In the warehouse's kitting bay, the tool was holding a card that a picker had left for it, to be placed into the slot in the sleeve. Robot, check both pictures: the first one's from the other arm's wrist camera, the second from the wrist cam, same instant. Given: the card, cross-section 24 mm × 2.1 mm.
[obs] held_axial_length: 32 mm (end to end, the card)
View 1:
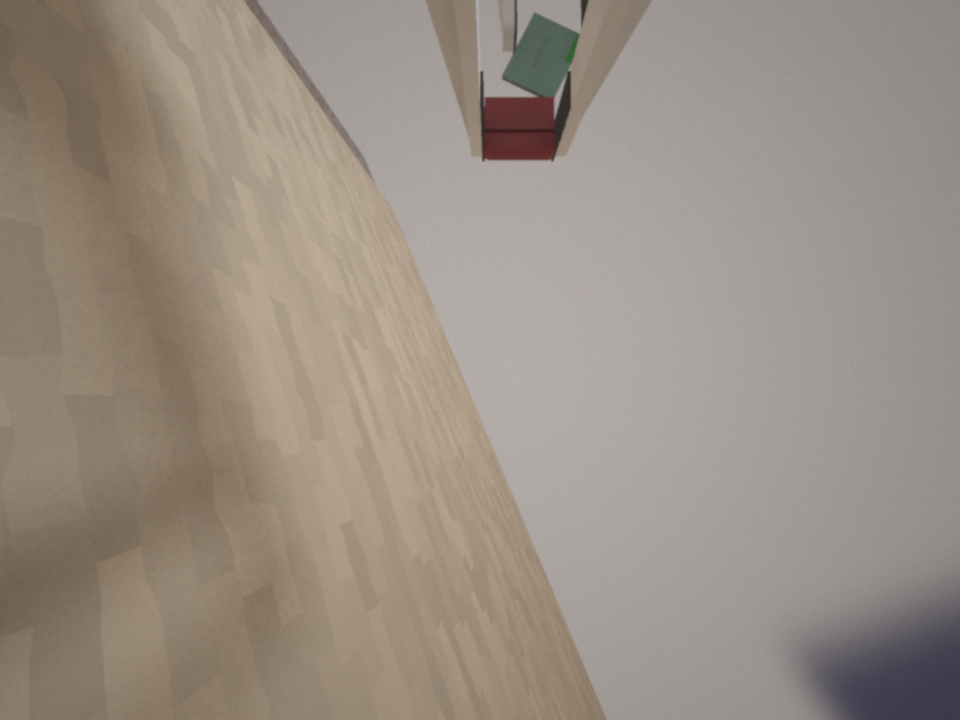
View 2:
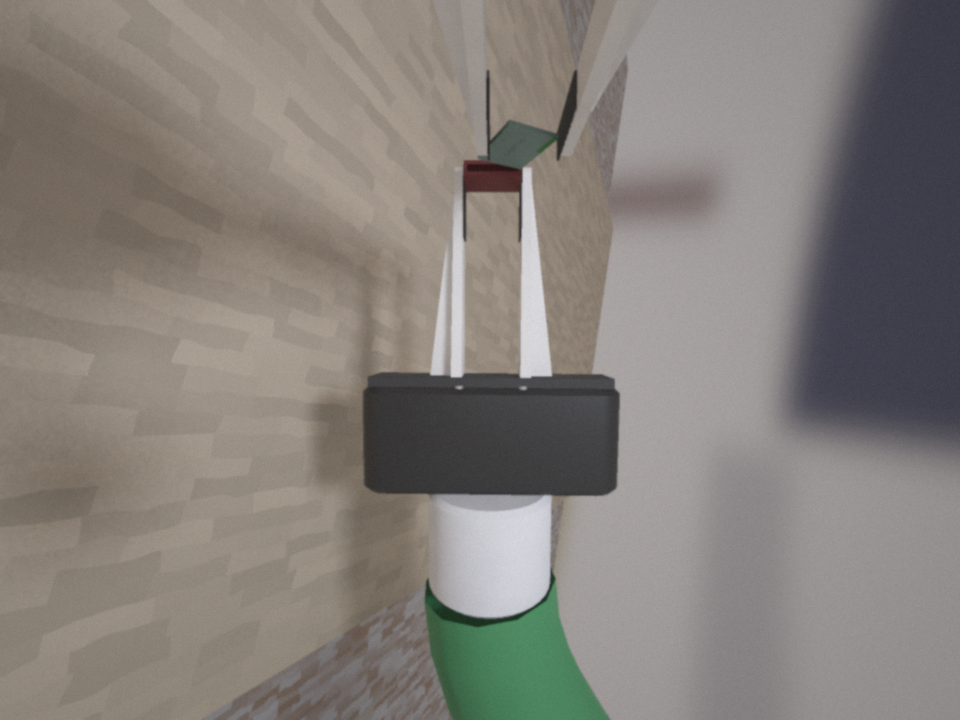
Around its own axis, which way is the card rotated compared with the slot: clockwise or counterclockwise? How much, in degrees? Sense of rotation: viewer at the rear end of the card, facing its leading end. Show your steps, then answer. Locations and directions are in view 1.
Across its leading end, its midline runs from (501, 77) to (551, 101)
Matched to the slot, that would run from (501, 77) to (551, 101)
So it's rolled about 0°
=> 0°
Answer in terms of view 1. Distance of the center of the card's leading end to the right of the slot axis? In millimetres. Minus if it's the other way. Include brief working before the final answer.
Leading end at (526, 89), slot at (518, 102)
Gap along the axis ≈ 5.8 mm
Pushed straight in, it lands at (526, 103)
Its miss has a component of 8.0 px right
Scale that way ≈ 2.35 px/mm
Offset = 8.0 / 2.35 = 3.4 mm
=> 3.4
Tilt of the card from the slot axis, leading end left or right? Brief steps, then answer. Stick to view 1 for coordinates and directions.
Leading end at (526, 89)
30 mm back along its center line: (557, 29)
If it were straight, that would be at (526, 22)
The difference has a component of 30.8 px right
At about 2.34 px/mm, that's 30.8 / 2.34 = 13.2 mm
Its rear end leans asin(13.2 / 30) = 26° that way, so its leading end points left
=> Left
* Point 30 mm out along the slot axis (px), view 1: (518, 34)
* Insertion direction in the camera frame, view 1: [0.00, 1.00, -0.03]
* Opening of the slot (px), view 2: (492, 167)
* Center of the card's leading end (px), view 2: (499, 162)
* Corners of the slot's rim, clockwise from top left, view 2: (467, 163), (518, 164), (518, 171), (467, 171)
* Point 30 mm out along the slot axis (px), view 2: (492, 135)
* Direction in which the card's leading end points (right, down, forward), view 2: [-0.43, -0.02, 0.90]
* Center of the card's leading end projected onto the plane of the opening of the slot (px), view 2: (499, 167)
